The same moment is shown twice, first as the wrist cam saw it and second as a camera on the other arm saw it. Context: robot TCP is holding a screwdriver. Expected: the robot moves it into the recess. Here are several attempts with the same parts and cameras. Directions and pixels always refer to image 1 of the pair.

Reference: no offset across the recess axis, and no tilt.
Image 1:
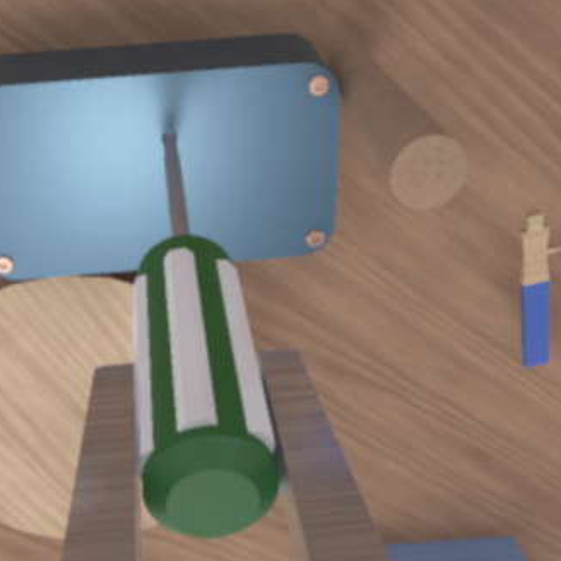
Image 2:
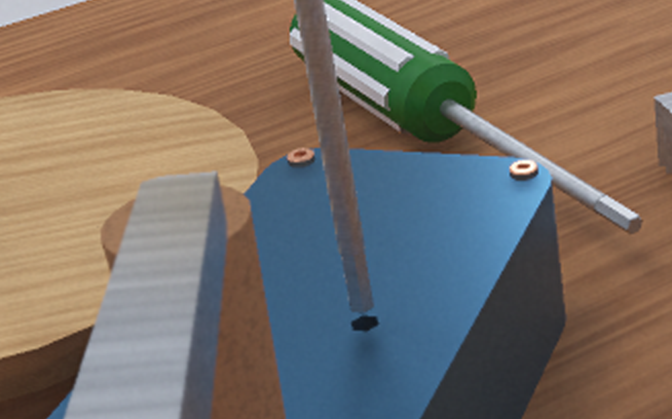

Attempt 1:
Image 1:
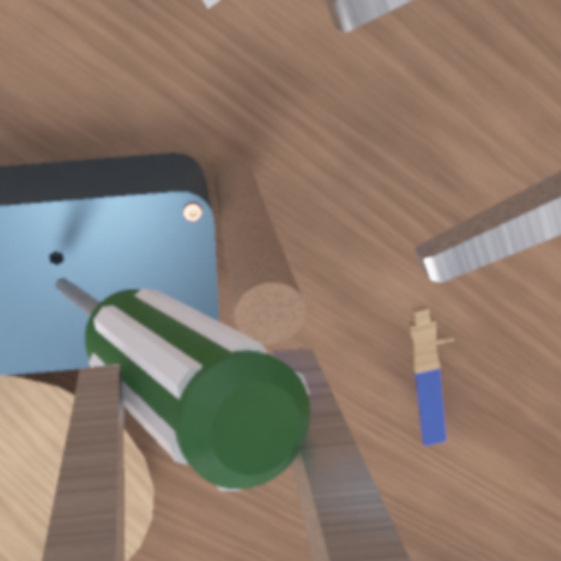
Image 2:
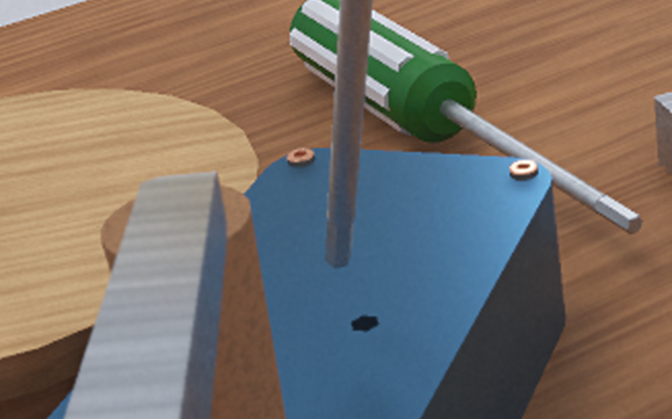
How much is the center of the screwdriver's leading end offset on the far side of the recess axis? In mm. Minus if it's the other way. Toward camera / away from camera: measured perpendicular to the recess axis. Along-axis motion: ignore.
0.9
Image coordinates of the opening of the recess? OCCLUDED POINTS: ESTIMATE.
(56, 258)
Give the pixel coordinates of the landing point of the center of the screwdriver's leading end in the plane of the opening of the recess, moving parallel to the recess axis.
(64, 262)

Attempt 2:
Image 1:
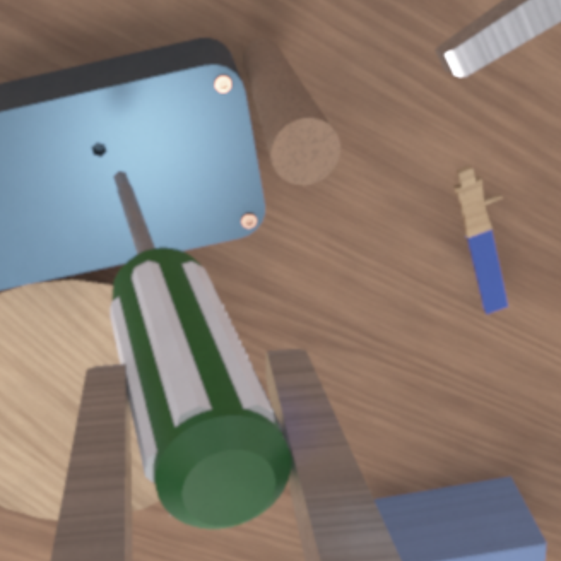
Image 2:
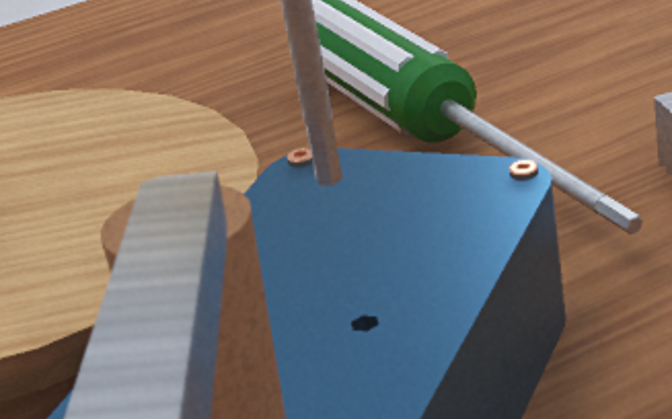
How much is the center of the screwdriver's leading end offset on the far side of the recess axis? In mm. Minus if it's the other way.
-3.8
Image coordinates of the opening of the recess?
(99, 149)
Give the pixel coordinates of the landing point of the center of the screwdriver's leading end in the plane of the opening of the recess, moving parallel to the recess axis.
(121, 137)

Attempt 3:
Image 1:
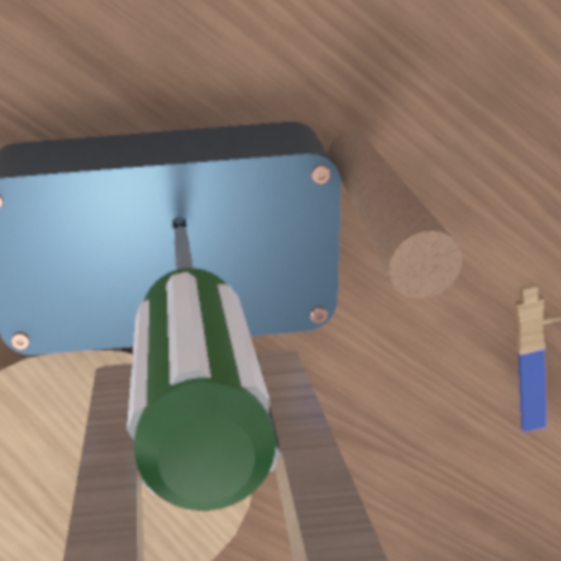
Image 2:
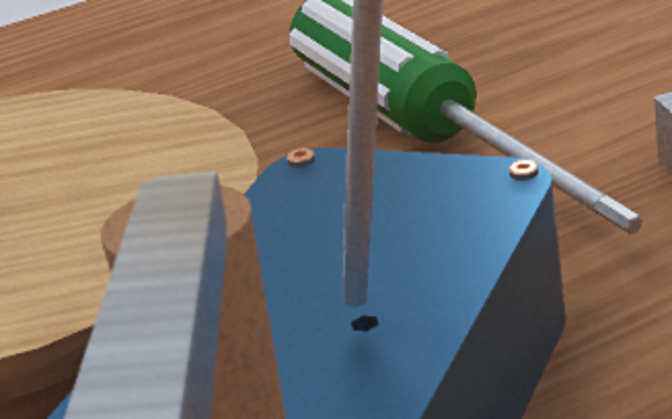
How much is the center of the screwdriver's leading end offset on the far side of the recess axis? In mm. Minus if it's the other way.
1.1
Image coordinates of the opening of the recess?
(179, 223)
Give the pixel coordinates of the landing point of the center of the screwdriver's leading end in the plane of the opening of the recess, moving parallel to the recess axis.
(179, 227)
